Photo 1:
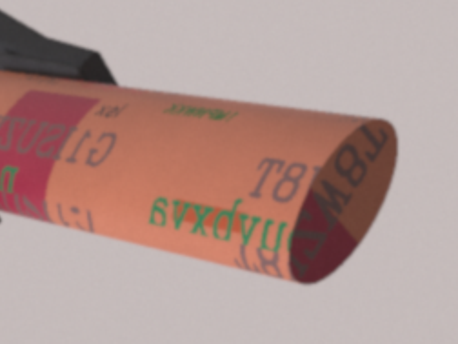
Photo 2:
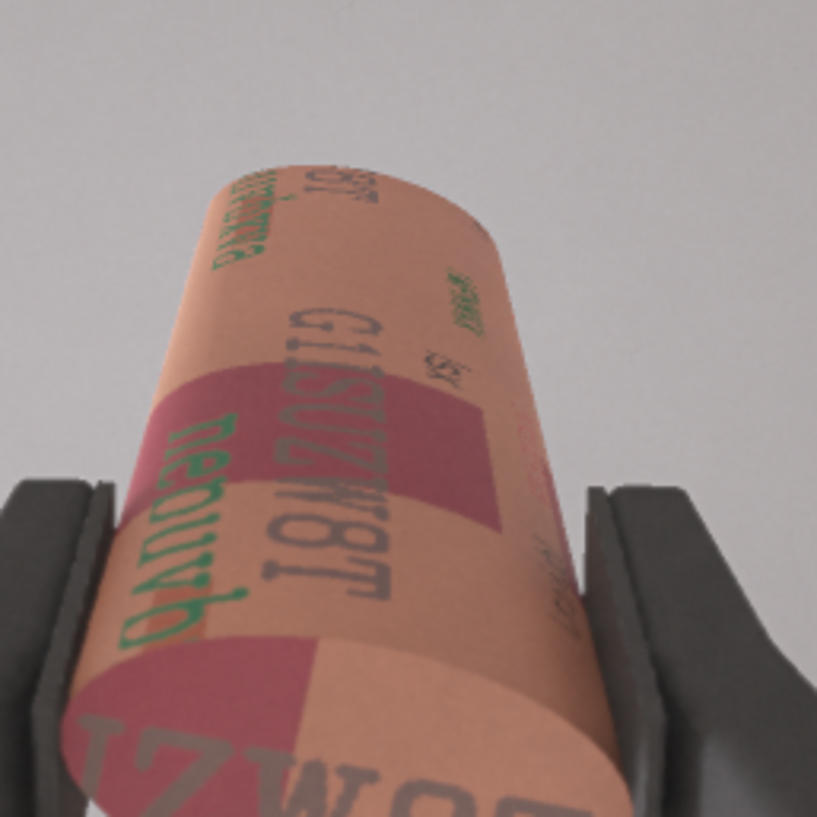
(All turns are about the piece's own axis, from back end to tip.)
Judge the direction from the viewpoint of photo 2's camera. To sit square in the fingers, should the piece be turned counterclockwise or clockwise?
Counterclockwise
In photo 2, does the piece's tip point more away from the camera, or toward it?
Away
